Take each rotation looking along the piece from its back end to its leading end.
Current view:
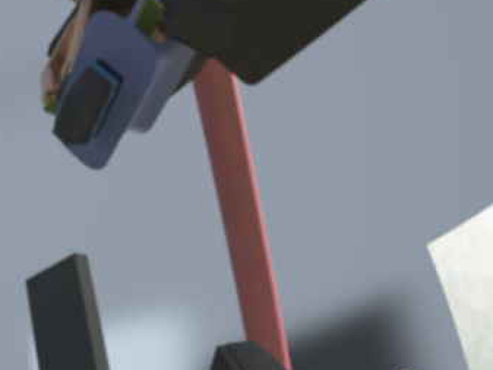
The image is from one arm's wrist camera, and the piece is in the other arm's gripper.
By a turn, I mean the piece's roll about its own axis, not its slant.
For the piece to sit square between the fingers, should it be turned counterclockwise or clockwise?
counterclockwise
